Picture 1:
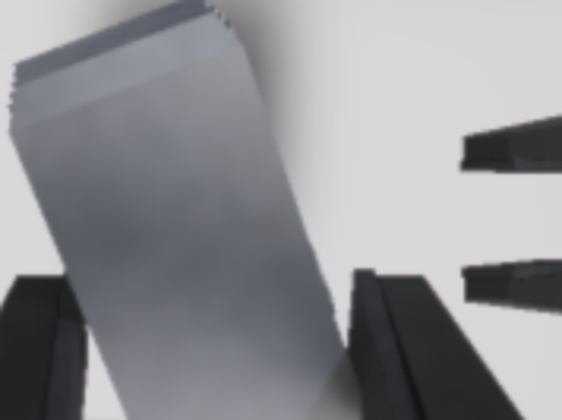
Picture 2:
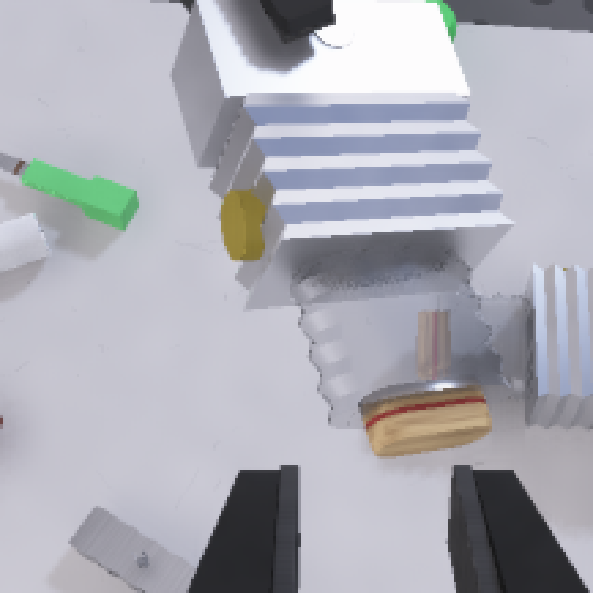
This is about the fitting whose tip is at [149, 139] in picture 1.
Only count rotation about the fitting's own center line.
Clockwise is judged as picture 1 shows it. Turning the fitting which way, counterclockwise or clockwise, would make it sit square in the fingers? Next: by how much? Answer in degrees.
20.0 degrees clockwise

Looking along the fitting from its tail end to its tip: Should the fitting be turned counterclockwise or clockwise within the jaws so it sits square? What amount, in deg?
20.0 degrees clockwise

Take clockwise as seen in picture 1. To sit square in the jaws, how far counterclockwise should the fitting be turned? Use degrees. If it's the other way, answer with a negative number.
-20.0
